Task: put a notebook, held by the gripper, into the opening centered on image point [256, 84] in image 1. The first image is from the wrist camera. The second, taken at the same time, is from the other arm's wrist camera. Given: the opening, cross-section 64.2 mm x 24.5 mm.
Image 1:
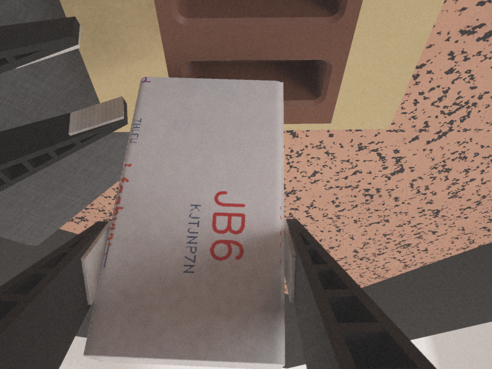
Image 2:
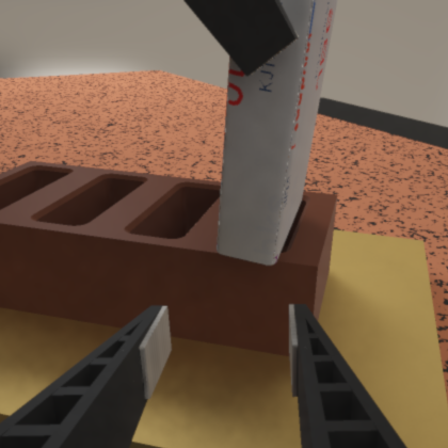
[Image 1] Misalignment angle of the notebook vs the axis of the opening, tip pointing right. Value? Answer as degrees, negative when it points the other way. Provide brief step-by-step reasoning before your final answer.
Tip at [212, 96]
50 mm back along its center line: [203, 192]
If it were straight, that would be at [209, 186]
The difference has a component of 7.0 px left
At about 2.52 px/mm, that's 7.0 / 2.52 = 2.8 mm
Its back end leans asin(2.8 / 50) = 3° that way, so its tip points right
Final answer: 3

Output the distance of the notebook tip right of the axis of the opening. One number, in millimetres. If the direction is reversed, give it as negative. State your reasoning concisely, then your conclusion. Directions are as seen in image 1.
Tip at [212, 96], opening at [256, 84]
Gap along the axis ≈ 6.9 mm
Pushed straight in, it lands at [213, 86]
Its miss has a component of 43.1 px left
Scale that way ≈ 2.13 px/mm
Offset = 43.1 / 2.13 = 20.2 mm
Final answer: -20.2

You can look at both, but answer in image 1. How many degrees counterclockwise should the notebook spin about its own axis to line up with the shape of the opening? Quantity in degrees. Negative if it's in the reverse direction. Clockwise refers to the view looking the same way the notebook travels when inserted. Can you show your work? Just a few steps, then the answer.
Across its tip, its midline runs from [144, 94] to [281, 98]
Matched to the opening, that would run from [144, 94] to [281, 98]
So it's rolled about 0°
Final answer: 0

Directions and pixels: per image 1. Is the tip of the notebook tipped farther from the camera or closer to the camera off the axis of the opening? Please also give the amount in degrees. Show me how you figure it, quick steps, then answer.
If it were straight, the notebook would be seen about 44° from end-on
It's seen about 50° from end-on
Its back end leans 50 - 44 = 6° farther from the camera, so its tip points closer to the camera
Final answer: Closer, 6°

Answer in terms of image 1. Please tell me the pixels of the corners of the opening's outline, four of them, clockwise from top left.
[184, 63], [329, 62], [320, 102], [190, 104]

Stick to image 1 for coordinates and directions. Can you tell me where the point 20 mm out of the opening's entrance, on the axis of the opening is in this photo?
[257, 115]

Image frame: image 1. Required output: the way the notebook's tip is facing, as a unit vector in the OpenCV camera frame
[0.04, -0.88, 0.47]

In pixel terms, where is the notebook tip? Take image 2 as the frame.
[264, 221]

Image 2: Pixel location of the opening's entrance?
[272, 217]

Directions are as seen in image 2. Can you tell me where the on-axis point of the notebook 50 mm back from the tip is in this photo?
[279, 102]

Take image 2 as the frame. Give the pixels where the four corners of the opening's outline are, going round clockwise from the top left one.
[262, 191], [307, 196], [284, 252], [226, 244]

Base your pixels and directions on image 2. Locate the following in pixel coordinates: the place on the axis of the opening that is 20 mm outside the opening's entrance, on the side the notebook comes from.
[273, 177]

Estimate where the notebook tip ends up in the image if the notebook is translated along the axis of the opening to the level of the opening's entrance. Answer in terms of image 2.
[263, 236]
